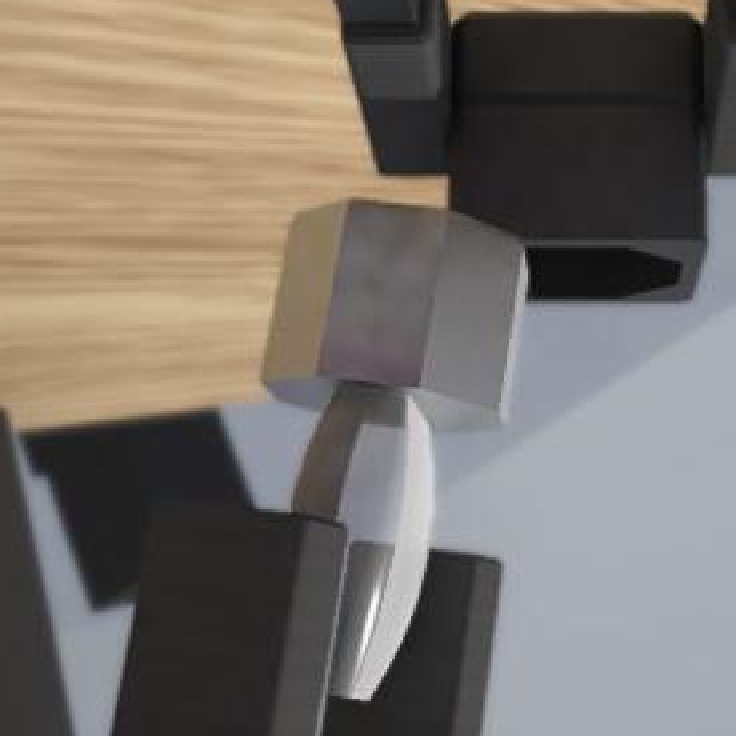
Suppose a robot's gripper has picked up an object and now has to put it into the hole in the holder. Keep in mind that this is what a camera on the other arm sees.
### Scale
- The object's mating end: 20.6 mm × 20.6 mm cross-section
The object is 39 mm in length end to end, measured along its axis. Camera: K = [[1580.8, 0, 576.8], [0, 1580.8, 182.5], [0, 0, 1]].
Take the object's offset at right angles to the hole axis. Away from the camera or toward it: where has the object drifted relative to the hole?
Toward it
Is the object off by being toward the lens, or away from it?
Toward the lens, 17.5 mm.
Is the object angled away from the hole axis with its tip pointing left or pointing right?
right
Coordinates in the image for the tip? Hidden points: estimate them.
(414, 237)
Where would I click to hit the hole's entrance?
(577, 274)
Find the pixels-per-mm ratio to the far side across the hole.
2.6
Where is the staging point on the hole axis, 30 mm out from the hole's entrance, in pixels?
(577, 579)
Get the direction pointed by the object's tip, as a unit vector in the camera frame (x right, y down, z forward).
[0.13, -0.94, 0.32]
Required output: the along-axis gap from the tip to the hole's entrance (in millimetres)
1.4 mm
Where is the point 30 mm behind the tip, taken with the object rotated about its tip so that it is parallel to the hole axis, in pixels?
(402, 581)
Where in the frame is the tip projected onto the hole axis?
(577, 287)
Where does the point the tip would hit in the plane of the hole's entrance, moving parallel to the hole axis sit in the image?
(414, 222)
